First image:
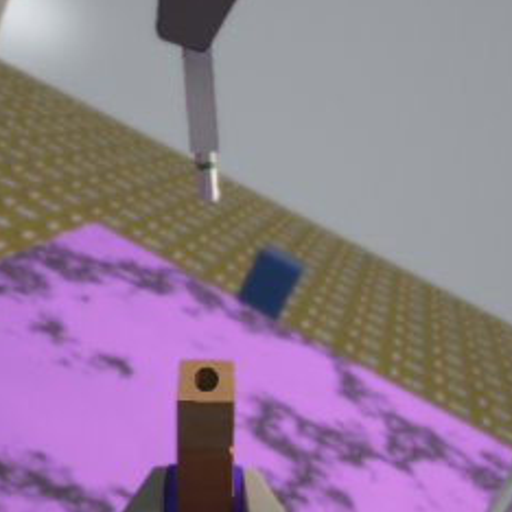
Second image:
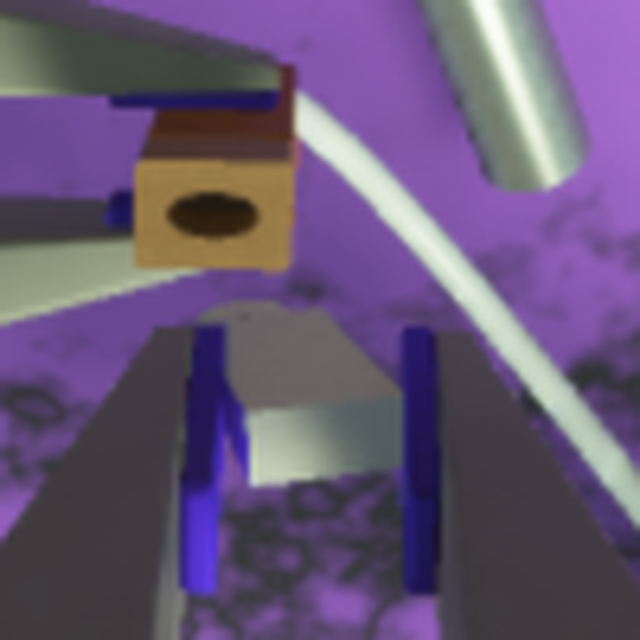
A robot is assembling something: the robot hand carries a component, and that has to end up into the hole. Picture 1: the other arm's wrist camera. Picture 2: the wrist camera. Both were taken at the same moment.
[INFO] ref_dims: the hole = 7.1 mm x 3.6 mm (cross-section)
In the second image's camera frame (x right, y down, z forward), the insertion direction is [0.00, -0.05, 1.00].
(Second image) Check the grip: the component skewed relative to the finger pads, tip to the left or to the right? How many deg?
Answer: left, 10.7°
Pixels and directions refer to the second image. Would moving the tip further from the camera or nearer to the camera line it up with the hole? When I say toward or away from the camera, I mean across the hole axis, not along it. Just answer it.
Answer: further
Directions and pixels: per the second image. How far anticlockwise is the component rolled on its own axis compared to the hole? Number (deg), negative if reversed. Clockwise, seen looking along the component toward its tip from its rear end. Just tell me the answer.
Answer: 4.3
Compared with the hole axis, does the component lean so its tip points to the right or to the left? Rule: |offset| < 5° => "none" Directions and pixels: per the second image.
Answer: left
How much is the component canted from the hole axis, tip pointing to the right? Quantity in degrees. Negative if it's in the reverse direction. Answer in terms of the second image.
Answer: -9.9
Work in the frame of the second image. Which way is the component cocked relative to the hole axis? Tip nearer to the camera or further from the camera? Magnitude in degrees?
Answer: further, 7.0°
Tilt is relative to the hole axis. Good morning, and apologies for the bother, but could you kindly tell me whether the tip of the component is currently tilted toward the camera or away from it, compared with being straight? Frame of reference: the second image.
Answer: Away
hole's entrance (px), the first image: [206, 379]
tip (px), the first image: [208, 199]
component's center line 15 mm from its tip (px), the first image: [199, 87]
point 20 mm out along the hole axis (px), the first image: [208, 249]
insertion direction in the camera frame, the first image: [-0.02, 0.93, 0.36]
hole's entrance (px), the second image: [213, 215]
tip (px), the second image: [243, 320]
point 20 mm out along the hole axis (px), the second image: [198, 294]
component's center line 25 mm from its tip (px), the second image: [314, 419]
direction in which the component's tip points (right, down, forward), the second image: [-0.18, 0.04, 0.98]
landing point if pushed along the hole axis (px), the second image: [255, 213]
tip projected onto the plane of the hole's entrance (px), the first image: [205, 368]
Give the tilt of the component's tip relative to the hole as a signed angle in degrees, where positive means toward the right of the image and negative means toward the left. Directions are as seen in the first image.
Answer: +5.5°
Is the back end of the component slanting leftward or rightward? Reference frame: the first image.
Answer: It slants leftward.
